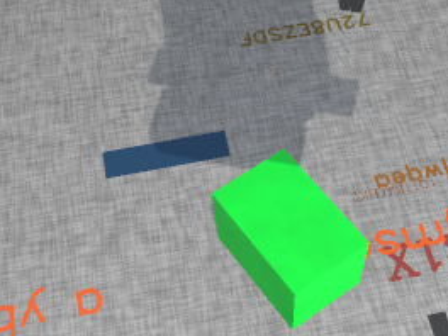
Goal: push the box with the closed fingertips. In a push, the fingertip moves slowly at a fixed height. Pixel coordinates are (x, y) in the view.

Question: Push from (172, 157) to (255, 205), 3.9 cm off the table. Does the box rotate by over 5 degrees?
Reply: No

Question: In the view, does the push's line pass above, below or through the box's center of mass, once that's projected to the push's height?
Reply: Through it

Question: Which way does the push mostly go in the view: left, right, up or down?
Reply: right
